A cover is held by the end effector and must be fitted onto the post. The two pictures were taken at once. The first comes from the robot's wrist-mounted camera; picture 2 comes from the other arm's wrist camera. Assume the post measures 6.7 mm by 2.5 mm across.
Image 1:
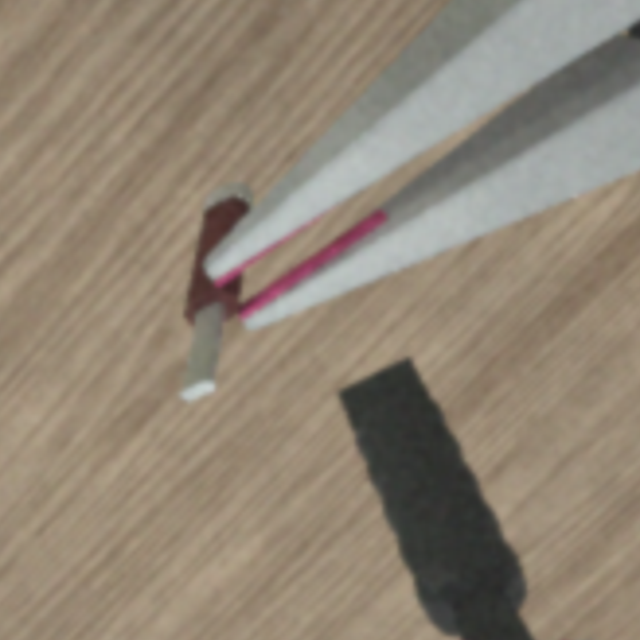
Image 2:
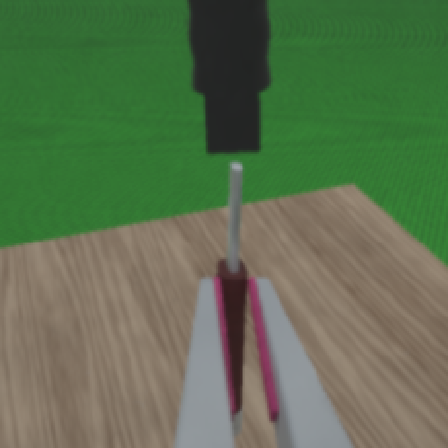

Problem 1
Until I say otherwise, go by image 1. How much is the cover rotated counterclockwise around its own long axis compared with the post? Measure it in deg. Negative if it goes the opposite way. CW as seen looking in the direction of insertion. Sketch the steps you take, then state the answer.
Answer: Across its leading end, its midline runs from [346, 410] to [419, 374]
Matched to the post, that would run from [347, 413] to [417, 371]
So it's rolled about 6° clockwise
Answer: -6
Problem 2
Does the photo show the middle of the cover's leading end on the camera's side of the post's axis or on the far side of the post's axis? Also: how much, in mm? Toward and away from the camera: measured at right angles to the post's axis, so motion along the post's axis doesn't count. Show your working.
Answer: Image 1: leading end at [382, 392], post at [198, 390]
Image 2: leading end at [233, 136], post at [236, 166]
Let g be the gap along the axis, d the offset away from image 1's camera, and s the offset to the right in image 1
s ≈ 32.6 mm
In image 1 it looks -4.8 mm out along the axis: 0.6 g + 0.8 d - 0.1 s = -4.8
In image 2 it looks 5.5 mm out along the axis: 0.96 g + 0.13 d - 0.26 s = 5.5
Solving: g = 16.5 mm, d = -14.3 mm
Answer: 14.3 mm to the camera's side
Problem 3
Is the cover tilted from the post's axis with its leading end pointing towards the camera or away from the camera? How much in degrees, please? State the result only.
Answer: 2° away
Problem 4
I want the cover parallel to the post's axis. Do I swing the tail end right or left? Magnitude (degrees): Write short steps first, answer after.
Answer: Leading end at [382, 392]
50 mm back along its center line: [476, 596]
If it were straight, that would be at [392, 608]
The difference has a component of 83.1 px right
At about 7.28 px/mm, that's 83.1 / 7.28 = 11.4 mm
Its tail end leans asin(11.4 / 50) = 13° that way, so its leading end points left
Answer: 13° left
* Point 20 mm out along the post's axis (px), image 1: [186, 458]
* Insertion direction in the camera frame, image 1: [-0.02, -0.60, 0.80]
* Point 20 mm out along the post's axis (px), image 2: [239, 87]
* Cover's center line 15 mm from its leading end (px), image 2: [230, 60]
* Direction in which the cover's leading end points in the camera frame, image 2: [0.10, 0.88, 0.47]
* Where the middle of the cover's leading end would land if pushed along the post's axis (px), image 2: [230, 219]
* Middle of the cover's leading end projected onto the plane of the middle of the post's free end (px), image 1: [380, 338]
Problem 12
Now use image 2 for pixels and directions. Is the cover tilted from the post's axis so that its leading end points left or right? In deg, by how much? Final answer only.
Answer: 4° right
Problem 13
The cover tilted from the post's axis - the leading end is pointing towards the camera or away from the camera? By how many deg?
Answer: 13° away
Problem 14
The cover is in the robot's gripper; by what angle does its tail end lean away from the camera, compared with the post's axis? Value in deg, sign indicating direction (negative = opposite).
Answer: -13
